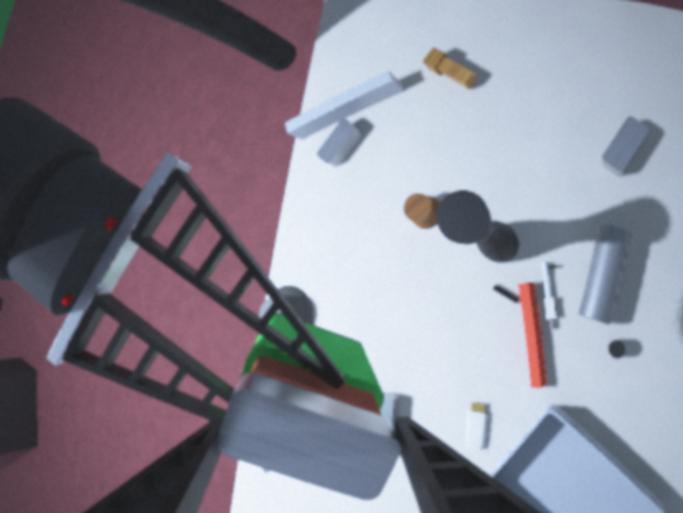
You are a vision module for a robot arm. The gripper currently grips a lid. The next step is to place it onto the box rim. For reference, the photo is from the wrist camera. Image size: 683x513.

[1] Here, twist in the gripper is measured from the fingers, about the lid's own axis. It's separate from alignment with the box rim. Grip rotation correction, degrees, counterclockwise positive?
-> +21°

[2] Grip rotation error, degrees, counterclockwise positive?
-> -21°
